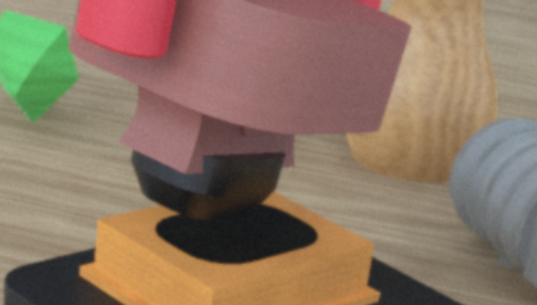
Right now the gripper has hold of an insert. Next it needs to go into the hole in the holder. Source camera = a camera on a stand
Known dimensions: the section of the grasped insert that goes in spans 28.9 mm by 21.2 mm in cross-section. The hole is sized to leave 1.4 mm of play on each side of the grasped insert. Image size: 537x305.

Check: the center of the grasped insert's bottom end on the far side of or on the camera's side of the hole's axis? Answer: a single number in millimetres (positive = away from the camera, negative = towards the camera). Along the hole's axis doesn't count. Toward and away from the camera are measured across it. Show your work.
Lower end at (197, 202), hole at (237, 231)
Gap along the axis ≈ 7.2 mm
Pushed straight in, it lands at (193, 237)
Its miss has a component of 10.7 px towards the camera
Scale that way ≈ 2.09 px/mm
Offset = 10.7 / 2.09 = 5.1 mm
Answer: -5.1
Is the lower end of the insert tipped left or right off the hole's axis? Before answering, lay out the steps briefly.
Lower end at (197, 202)
30 mm back along its center line: (239, 47)
If it were straight, that would be at (213, 47)
The difference has a component of 25.2 px right
At about 5.56 px/mm, that's 25.2 / 5.56 = 4.5 mm
Its upper end leans asin(4.5 / 30) = 9° that way, so its lower end points left
Answer: left
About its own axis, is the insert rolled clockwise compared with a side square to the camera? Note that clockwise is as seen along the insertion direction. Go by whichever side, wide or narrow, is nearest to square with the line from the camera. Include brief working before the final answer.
Across its lower end, its midline runs from (165, 187) to (229, 217)
Square to the camera, that would run from (156, 190) to (237, 213)
So it's rolled about 35° clockwise
Answer: yes
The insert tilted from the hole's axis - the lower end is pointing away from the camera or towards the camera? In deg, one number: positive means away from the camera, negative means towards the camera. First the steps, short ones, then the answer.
If it were straight, the insert would be seen about 68° from end-on
It's seen about 75° from end-on
Its upper end leans 75 - 68 = 7° away from the camera, so its lower end points towards the camera
Answer: -7
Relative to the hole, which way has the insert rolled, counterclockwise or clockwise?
counterclockwise
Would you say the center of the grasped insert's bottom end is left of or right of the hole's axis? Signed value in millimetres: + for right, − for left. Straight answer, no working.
-8.4
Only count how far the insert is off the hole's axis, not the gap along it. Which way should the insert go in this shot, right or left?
It should go right.
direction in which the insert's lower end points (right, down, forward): [-0.27, 0.89, 0.35]
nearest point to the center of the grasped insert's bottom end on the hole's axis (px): (241, 197)
